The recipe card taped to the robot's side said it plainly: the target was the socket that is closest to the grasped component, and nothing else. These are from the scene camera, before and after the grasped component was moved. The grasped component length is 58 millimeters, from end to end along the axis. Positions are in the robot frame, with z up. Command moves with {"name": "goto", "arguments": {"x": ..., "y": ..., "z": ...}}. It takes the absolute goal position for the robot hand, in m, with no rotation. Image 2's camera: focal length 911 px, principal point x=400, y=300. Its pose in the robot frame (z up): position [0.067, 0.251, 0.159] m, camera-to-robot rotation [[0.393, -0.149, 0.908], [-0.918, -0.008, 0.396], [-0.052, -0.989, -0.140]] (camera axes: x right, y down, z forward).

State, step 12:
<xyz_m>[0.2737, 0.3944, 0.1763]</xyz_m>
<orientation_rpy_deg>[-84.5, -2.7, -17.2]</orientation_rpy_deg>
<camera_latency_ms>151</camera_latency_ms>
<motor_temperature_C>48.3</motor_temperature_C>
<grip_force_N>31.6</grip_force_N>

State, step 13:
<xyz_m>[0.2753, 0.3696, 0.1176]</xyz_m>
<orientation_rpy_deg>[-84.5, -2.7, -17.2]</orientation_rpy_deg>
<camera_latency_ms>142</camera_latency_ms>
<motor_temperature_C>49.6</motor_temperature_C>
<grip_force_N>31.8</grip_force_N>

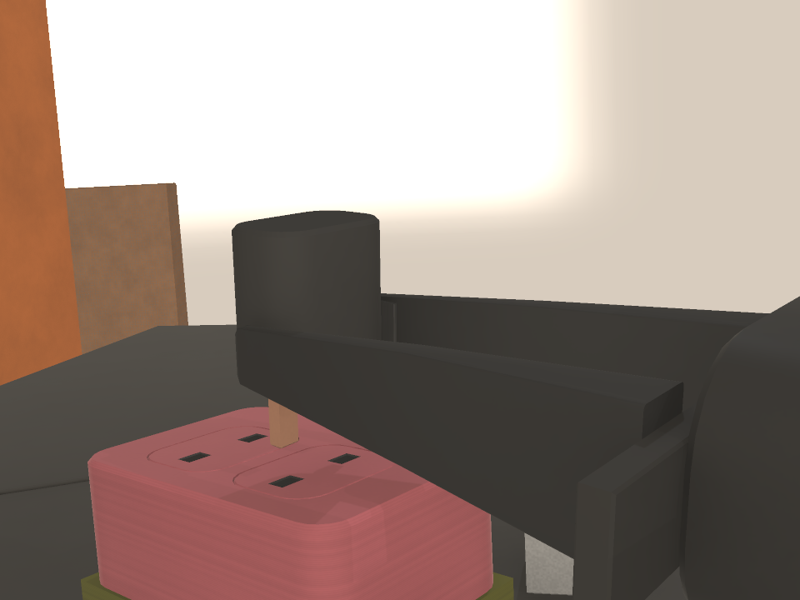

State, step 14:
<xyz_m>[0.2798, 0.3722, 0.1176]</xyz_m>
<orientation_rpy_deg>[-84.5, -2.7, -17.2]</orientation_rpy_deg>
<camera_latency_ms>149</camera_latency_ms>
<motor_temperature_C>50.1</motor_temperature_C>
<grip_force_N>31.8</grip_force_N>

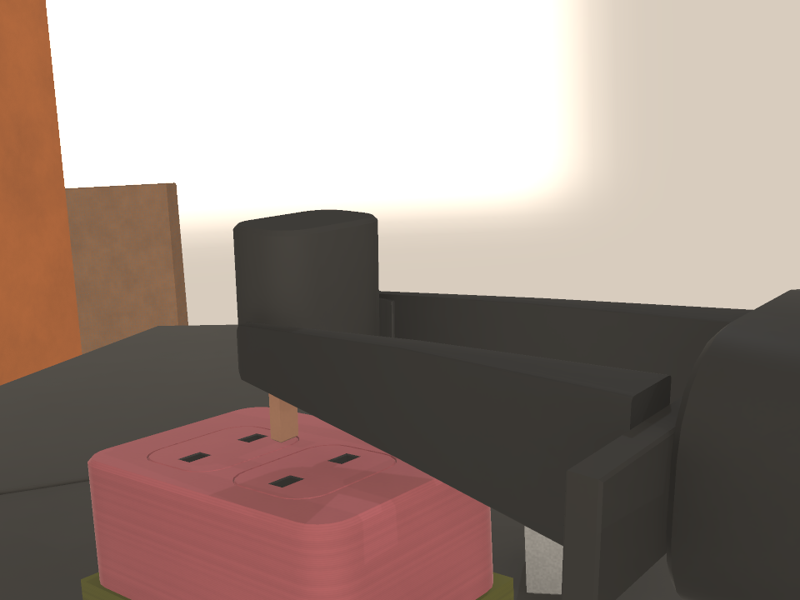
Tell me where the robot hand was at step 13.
[0.2753, 0.3696, 0.1176]
